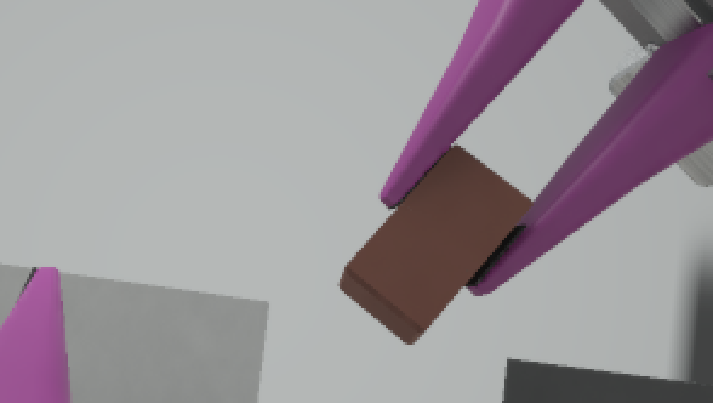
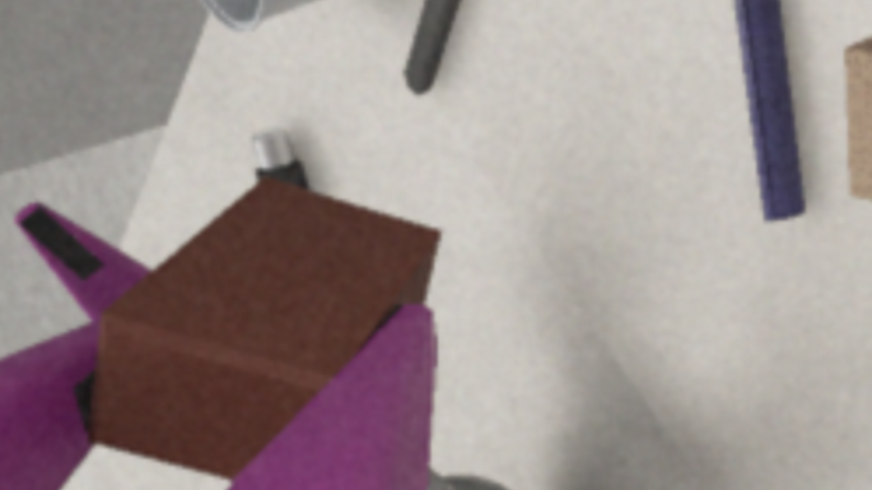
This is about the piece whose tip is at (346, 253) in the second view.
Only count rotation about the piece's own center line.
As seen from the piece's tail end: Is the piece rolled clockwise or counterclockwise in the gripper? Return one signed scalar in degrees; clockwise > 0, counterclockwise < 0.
19
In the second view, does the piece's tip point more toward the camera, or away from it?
away
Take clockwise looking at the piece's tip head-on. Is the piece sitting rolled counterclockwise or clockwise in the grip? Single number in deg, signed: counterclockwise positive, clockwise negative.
19
